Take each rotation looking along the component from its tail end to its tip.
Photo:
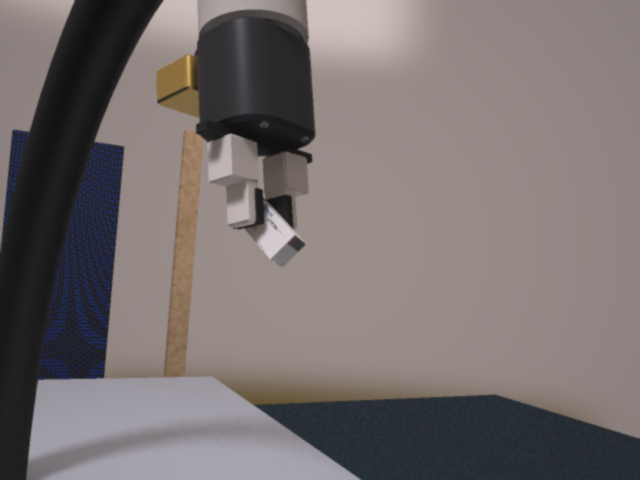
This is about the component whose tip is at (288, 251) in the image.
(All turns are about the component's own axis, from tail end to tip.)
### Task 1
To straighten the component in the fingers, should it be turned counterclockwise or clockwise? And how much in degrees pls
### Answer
clockwise, 19.8°
